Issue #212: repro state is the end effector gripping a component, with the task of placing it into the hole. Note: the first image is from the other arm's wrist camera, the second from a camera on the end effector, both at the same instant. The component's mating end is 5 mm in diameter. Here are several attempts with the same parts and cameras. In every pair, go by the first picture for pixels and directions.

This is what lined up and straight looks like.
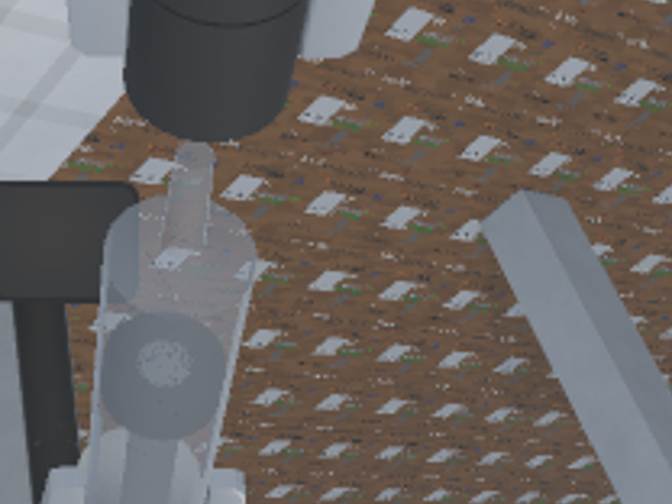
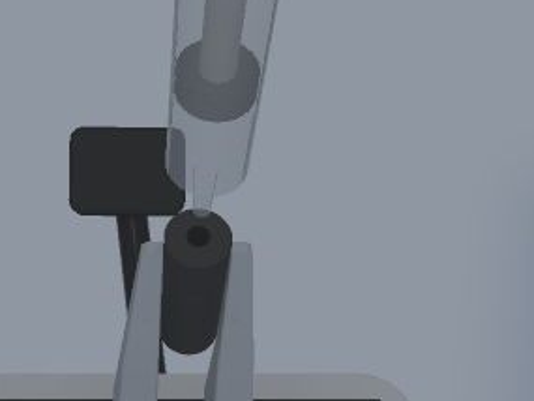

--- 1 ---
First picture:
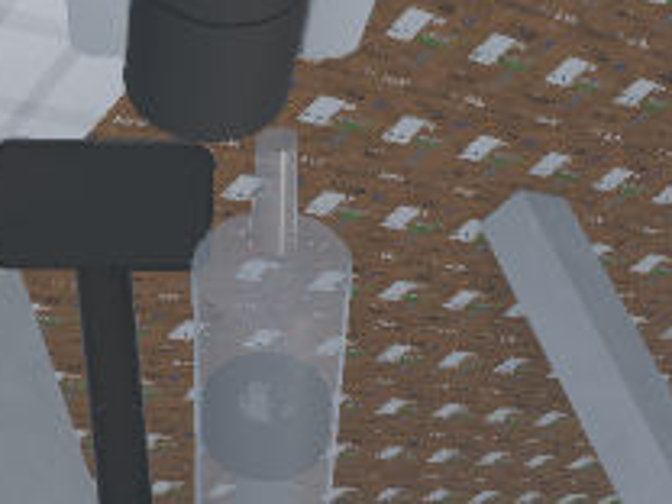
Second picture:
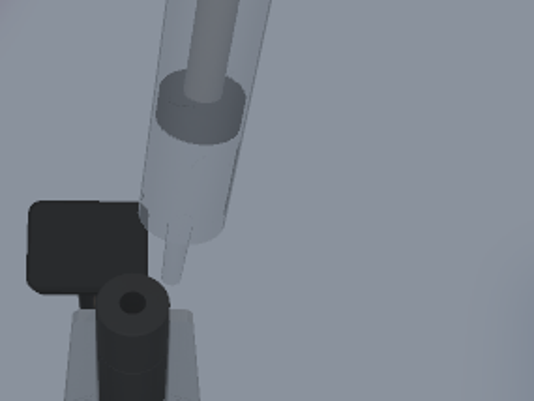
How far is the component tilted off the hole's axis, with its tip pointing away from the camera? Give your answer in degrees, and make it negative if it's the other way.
9
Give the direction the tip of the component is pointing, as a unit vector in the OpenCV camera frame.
[-0.09, -0.65, -0.76]
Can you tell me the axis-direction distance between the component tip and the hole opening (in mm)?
8.1 mm

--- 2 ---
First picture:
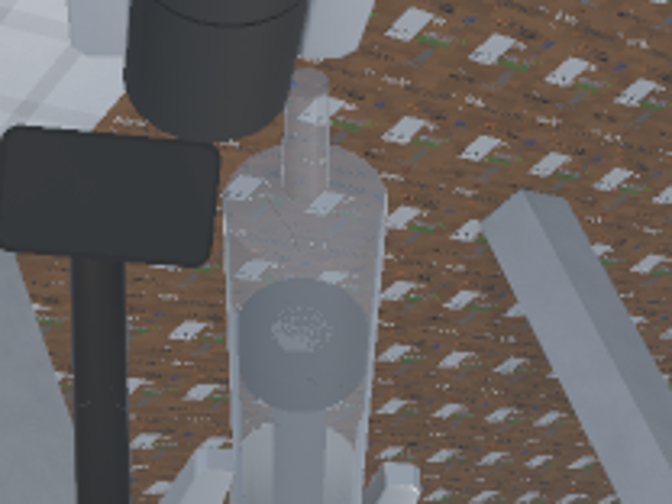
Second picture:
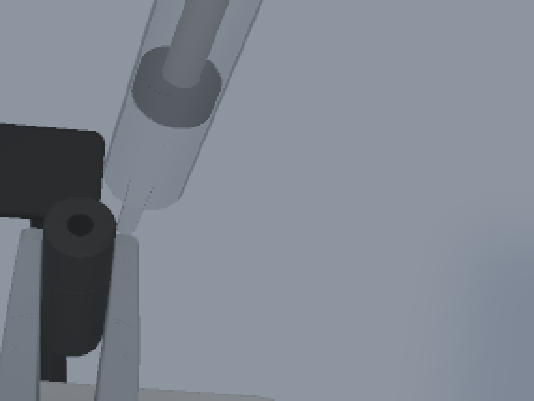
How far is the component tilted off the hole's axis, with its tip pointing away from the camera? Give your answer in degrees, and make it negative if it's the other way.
2
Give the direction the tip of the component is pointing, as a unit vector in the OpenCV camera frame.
[-0.13, -0.55, -0.82]
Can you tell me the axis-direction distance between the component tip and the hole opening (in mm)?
0.4 mm
